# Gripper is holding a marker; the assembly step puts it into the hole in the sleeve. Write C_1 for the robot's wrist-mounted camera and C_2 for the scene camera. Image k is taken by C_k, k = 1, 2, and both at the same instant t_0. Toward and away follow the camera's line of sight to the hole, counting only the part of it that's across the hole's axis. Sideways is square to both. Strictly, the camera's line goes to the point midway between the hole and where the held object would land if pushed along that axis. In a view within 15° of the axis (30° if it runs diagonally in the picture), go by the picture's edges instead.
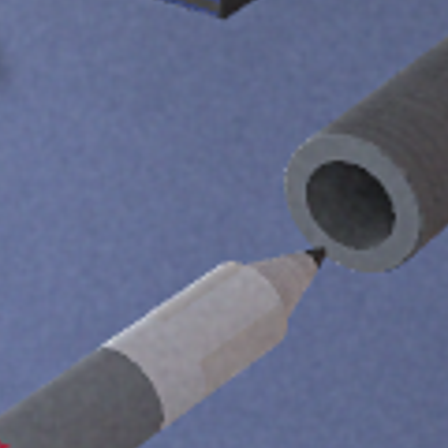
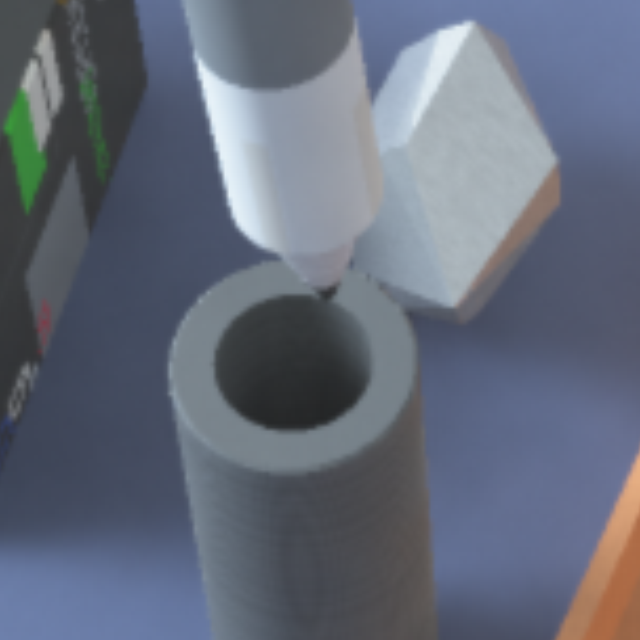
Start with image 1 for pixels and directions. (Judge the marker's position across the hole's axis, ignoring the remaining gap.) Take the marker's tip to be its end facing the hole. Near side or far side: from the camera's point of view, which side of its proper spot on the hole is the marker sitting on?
Near side
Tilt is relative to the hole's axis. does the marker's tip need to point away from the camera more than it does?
yes
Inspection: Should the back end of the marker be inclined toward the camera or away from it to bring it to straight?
The back end should be inclined 2° toward the camera.
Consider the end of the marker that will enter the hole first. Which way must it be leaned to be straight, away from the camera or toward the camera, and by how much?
Away from the camera, 2°
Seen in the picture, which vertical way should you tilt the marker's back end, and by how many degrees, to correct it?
Down, 3°
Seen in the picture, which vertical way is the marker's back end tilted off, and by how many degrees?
Up, 3°
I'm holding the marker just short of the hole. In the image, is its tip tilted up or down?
Down
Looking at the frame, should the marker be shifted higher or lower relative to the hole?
Higher
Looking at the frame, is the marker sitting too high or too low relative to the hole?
Too low
